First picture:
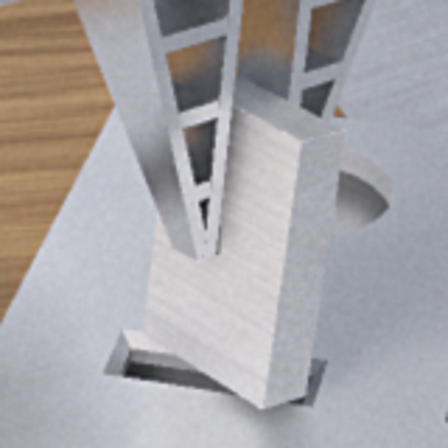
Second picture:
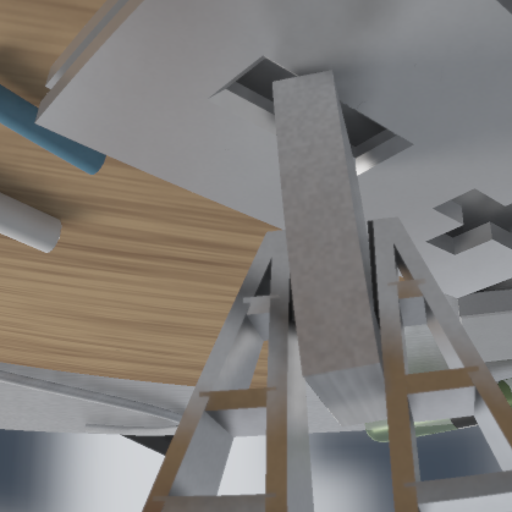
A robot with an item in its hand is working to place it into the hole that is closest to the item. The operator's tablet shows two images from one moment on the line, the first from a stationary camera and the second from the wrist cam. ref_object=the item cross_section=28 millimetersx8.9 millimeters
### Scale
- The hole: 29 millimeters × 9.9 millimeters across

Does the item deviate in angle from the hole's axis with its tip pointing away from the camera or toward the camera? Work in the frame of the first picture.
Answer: Toward

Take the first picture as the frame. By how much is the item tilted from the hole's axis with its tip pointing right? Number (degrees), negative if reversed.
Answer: -4

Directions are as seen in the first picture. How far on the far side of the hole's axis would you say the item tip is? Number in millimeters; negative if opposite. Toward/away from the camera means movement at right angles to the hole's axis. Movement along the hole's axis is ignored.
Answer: -0.6

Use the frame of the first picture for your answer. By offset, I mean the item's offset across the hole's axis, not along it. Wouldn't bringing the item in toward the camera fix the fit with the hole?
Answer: No

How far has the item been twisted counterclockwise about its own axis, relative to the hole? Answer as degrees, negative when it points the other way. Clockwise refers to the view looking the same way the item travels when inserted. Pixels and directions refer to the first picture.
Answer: -37

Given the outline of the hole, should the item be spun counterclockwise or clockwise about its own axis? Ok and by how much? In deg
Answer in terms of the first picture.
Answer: Counterclockwise, 37 degrees
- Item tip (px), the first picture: (222, 365)
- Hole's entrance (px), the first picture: (215, 367)
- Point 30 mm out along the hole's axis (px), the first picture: (224, 198)
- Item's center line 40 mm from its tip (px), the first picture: (255, 128)
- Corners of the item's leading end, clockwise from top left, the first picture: (142, 334), (184, 322), (305, 396), (262, 410)
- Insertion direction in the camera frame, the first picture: [0.01, 0.88, 0.48]
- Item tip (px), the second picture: (318, 131)
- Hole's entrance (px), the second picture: (314, 122)
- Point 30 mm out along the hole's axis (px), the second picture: (315, 298)
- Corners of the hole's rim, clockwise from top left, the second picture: (224, 99), (265, 68), (397, 144), (356, 167)
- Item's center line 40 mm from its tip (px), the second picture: (353, 369)
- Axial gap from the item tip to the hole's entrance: 0.9 mm
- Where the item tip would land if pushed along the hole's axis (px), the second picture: (318, 126)
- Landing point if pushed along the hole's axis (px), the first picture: (222, 369)
